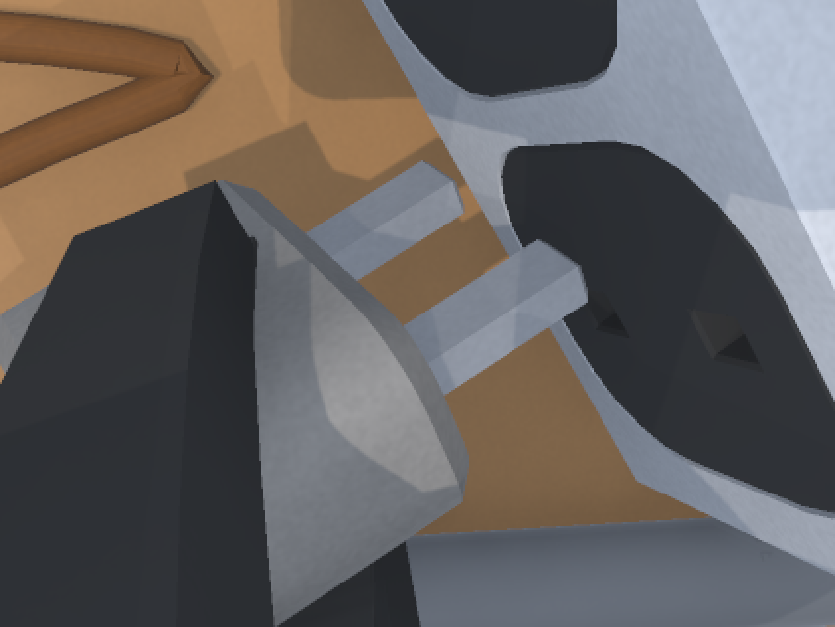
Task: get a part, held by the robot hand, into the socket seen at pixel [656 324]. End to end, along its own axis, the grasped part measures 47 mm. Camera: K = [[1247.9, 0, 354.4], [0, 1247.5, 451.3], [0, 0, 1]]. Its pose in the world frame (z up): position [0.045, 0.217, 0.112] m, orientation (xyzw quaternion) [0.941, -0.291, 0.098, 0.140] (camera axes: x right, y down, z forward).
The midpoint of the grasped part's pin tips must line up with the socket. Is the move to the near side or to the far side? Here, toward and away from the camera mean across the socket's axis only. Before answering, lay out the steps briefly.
Tip at (502, 222), socket at (656, 324)
Gap along the axis ≈ 3.0 mm
Pushed straight in, it lands at (527, 205)
Its miss has a component of 36.8 px to the far side
Scale that way ≈ 3.71 px/mm
Offset = 36.8 / 3.71 = 9.9 mm
Answer: near side
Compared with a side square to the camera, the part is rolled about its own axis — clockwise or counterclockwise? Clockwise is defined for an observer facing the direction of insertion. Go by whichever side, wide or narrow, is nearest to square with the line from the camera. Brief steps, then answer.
Across its tip, its midline runs from (497, 206) to (508, 239)
Square to the camera, that would run from (491, 204) to (513, 240)
So it's rolled about 36° clockwise
Answer: clockwise
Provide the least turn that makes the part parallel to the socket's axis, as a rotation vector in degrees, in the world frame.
[0, 0, 2]
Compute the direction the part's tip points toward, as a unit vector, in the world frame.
[1.00, -0.04, 0.00]
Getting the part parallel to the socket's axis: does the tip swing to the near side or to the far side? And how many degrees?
near side, 1°
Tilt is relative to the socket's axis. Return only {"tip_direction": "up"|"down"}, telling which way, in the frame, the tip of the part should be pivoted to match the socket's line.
{"tip_direction": "up"}
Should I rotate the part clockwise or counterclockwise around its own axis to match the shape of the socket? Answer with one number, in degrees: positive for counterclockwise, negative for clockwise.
22
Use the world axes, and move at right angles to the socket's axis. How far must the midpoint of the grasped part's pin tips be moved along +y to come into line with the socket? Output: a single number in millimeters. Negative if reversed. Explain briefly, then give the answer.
Move toward the bottom of the picture ≈ 15.8 mm, along [0.00, -0.95, 0.31]
Move to the far side ≈ -9.9 mm, along [0.00, -0.31, -0.95]
y: 15.8 × -0.95 + -9.9 × -0.31 = -11.9 mm
Answer: -11.9
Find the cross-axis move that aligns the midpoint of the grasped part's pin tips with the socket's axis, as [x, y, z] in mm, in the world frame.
[0.0, -12.0, 14.3]
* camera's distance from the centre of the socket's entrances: 11.4 cm
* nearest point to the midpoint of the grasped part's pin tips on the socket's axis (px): (629, 343)
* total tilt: 2°
